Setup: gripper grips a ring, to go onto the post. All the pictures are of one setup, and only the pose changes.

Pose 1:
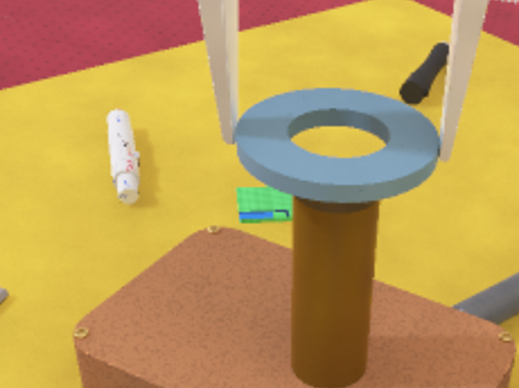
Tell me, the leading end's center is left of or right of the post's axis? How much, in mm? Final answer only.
0.0 mm
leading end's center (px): (338, 149)
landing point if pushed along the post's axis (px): (336, 189)
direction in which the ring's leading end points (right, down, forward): [-0.10, 0.80, 0.60]

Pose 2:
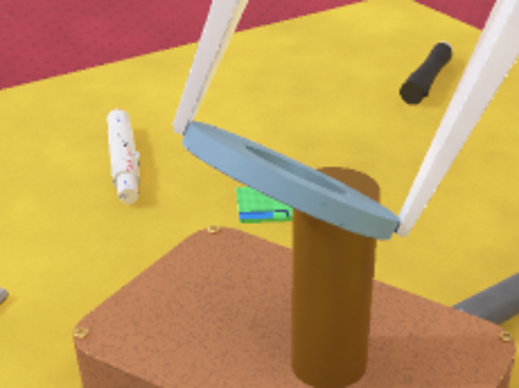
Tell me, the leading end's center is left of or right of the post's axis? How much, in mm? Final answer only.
11.1 mm left
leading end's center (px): (289, 190)
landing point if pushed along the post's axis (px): (288, 245)
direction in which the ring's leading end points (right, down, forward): [-0.44, 0.89, 0.13]

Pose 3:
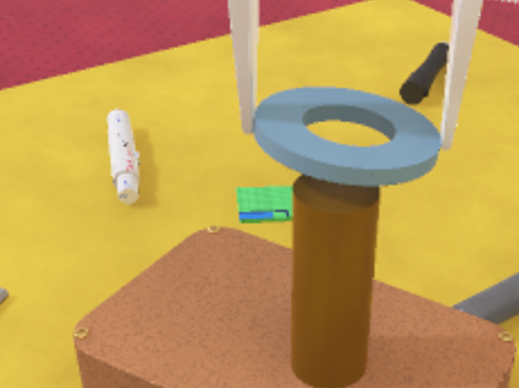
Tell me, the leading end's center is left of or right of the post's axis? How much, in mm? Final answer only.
2.1 mm right
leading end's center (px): (347, 141)
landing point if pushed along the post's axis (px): (346, 157)
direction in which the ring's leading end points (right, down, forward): [-0.18, 0.82, 0.54]
